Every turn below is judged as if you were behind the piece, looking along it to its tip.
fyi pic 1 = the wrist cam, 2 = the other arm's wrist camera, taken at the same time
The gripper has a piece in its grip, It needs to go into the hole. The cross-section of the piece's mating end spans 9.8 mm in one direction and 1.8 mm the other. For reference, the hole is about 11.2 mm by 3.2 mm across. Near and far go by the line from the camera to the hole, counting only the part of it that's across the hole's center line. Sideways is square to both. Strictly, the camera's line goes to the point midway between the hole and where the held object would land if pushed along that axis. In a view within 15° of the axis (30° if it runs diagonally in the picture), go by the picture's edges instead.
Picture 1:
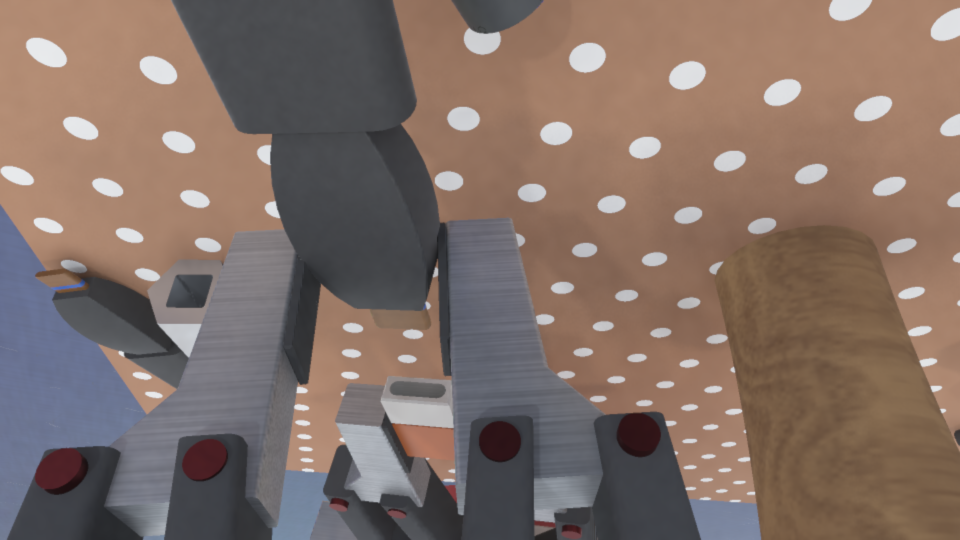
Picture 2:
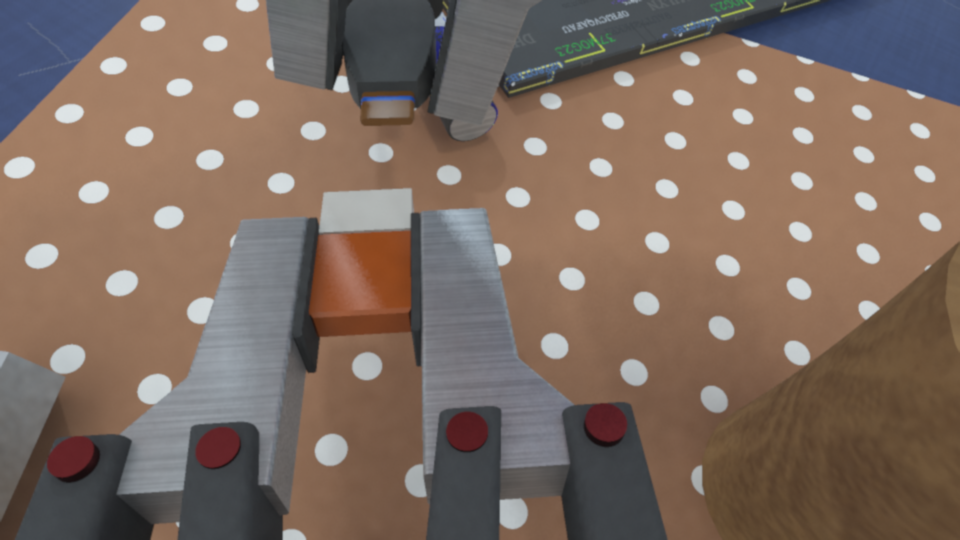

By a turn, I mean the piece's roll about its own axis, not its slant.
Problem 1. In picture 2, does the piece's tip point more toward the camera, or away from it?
toward
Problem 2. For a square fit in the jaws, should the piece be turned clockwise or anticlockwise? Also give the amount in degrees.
anticlockwise, 12°
